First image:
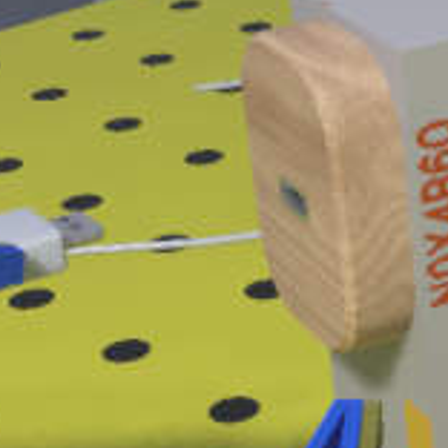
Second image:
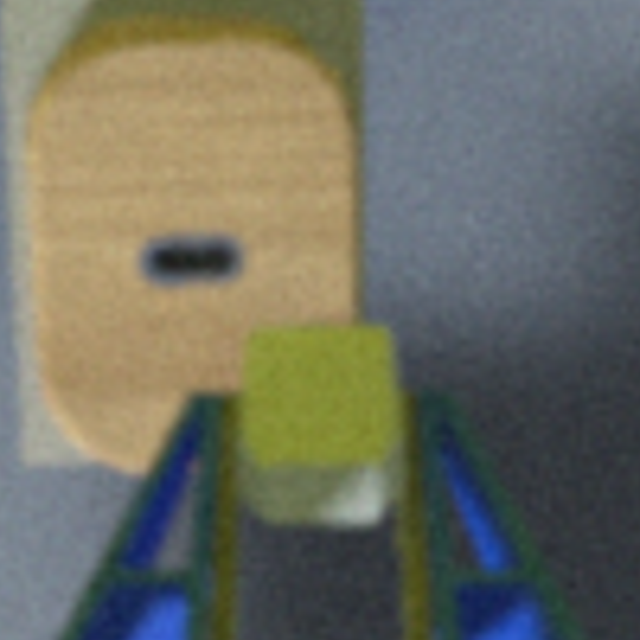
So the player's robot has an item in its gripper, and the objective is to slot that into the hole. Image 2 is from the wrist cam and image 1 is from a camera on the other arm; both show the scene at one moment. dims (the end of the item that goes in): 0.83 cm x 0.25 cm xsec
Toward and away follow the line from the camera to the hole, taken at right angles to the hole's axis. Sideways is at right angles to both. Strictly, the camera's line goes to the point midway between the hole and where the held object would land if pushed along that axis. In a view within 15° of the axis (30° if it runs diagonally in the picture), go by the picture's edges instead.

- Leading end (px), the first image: [92, 224]
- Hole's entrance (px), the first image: [294, 199]
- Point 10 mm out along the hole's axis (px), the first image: [231, 215]
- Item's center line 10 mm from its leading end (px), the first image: [27, 243]
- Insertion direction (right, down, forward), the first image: [0.87, -0.28, 0.41]
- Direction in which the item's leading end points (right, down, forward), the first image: [0.79, -0.32, 0.52]
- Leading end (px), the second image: [319, 334]
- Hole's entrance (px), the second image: [192, 260]
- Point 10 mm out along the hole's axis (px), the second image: [200, 286]
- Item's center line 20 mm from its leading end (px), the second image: [320, 411]
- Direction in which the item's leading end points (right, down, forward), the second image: [0.00, -0.34, 0.94]
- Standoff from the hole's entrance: 27.9 mm
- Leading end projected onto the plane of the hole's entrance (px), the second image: [282, 255]
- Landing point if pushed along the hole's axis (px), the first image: [269, 179]
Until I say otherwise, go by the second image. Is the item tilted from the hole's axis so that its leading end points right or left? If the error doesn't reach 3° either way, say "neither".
Right
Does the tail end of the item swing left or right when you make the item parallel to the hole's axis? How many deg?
8° right
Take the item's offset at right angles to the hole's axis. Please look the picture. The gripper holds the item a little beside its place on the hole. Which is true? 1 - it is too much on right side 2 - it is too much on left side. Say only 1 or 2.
1
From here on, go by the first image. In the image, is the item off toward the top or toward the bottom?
Top
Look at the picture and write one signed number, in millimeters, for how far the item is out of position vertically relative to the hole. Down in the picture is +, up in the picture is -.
-3.7 mm
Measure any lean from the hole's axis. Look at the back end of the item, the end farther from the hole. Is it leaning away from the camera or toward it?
Toward it
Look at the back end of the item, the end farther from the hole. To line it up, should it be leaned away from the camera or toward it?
Away
